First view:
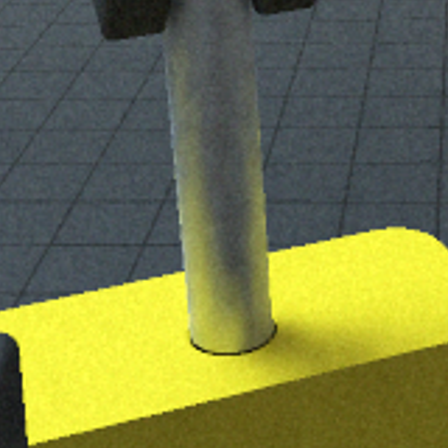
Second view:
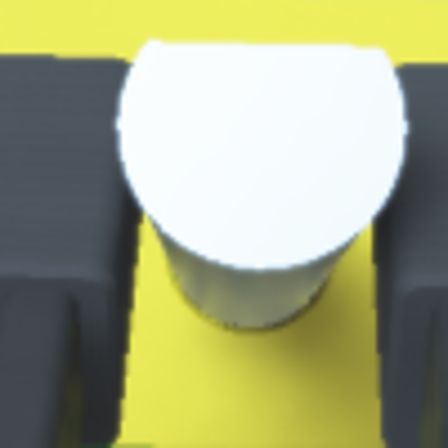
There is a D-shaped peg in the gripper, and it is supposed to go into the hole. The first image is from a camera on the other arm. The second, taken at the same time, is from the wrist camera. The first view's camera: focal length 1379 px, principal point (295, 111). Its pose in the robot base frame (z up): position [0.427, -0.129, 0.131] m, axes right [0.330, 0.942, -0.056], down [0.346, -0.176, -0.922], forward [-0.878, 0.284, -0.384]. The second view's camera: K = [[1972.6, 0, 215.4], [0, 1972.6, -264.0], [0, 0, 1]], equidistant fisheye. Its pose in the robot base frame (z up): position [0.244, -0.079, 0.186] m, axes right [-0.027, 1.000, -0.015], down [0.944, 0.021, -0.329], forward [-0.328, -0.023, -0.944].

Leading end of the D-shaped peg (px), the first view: (231, 330)
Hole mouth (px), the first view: (231, 331)
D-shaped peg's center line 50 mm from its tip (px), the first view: (209, 54)
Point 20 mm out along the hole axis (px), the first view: (222, 226)
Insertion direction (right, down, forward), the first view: [0.06, 0.92, 0.38]
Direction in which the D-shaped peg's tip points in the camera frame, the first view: [0.05, 0.92, 0.38]
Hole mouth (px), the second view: (250, 249)
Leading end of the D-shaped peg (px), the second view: (250, 249)
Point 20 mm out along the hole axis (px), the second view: (250, 230)
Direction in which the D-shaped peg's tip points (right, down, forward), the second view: [0.01, 0.33, 0.94]
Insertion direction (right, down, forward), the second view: [0.02, 0.33, 0.94]
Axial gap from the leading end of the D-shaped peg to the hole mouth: 0 mm
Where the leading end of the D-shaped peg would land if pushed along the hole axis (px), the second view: (250, 249)
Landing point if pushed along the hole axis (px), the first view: (231, 331)
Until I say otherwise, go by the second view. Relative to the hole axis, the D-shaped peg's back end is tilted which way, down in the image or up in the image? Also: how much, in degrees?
0.0 degrees
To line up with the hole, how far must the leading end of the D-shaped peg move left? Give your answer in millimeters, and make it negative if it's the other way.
0
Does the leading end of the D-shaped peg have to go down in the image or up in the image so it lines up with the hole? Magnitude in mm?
0 mm
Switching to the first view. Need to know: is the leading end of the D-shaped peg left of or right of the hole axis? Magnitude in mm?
0 mm
